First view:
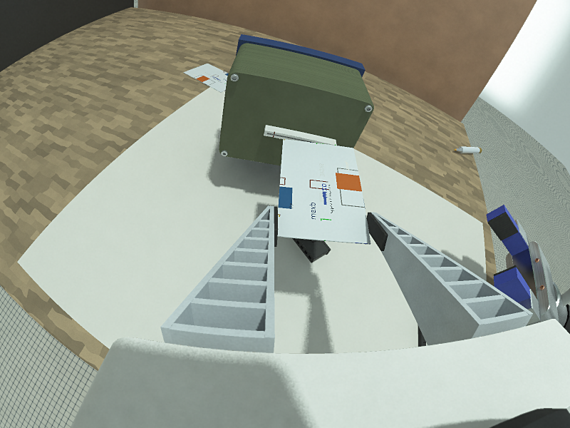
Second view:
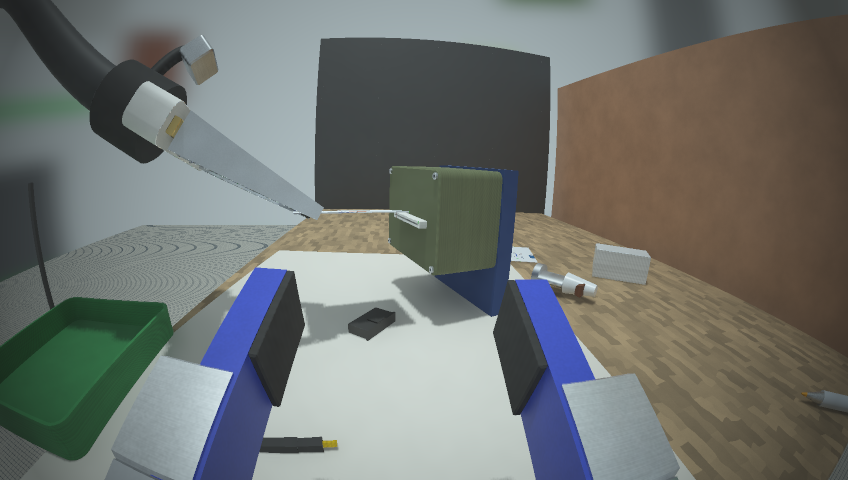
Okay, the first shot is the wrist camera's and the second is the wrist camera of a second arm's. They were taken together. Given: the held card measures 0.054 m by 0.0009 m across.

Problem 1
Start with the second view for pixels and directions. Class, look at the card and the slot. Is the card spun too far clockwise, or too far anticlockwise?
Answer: anticlockwise
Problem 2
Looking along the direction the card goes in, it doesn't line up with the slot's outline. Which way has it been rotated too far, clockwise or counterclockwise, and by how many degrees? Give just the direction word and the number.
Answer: counterclockwise 7
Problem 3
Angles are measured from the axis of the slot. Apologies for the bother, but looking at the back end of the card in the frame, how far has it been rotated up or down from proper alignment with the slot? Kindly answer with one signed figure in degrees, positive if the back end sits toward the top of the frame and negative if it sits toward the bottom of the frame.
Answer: +2°
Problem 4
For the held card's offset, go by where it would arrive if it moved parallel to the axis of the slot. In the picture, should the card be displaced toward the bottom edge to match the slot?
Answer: Yes
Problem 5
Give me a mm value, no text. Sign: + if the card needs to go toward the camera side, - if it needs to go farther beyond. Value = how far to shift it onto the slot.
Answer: -13
